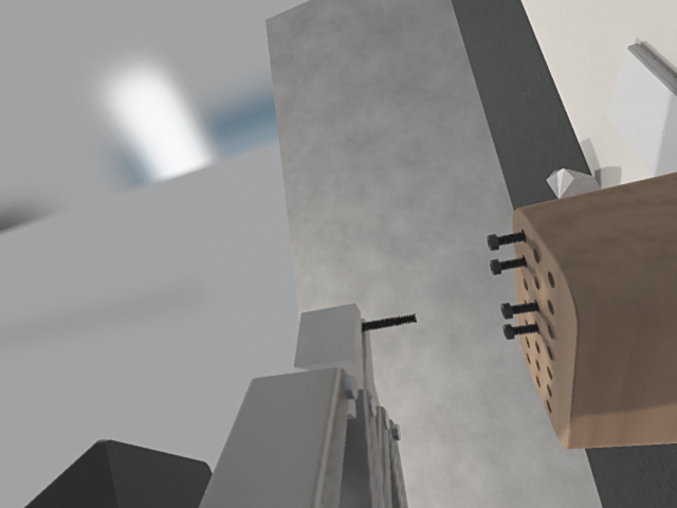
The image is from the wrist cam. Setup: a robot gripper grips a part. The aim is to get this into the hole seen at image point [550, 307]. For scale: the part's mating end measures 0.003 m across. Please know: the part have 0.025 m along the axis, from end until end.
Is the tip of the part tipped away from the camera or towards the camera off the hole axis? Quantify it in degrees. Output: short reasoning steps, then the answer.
If it were straight, the part would be seen about 95° from end-on
It's seen about 93° from end-on
Its tail end leans 95 - 93 = 2° towards the camera, so its tip points away from the camera
=> away, 2°

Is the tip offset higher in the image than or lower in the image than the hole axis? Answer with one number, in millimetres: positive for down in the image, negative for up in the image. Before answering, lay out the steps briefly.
Tip at x=415, y=317, hole at x=550, y=307
Gap along the axis ≈ 33.5 mm
Pushed straight in, it lands at x=543, y=297
Its miss has a component of 11.1 px up in the image
Scale that way ≈ 4.03 px/mm
Offset = 11.1 / 4.03 = 2.8 mm
=> -2.8

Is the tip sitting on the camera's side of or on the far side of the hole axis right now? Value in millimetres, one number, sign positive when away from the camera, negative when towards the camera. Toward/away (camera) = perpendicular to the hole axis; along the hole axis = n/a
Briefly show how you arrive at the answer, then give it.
Tip at x=415, y=317, hole at x=550, y=307
Gap along the axis ≈ 33.5 mm
Pushed straight in, it lands at x=543, y=297
Its miss has a component of 4.6 px away from the camera
Scale that way ≈ 1.08 px/mm
Offset = 4.6 / 1.08 = 4.3 mm
=> 4.3
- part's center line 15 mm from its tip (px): x=365, y=326
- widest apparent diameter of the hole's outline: 17 px
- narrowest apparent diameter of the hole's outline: 5 px
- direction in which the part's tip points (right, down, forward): [0.95, -0.22, -0.22]
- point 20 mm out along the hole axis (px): x=467, y=320
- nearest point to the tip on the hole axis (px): x=416, y=327
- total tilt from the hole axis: 2°
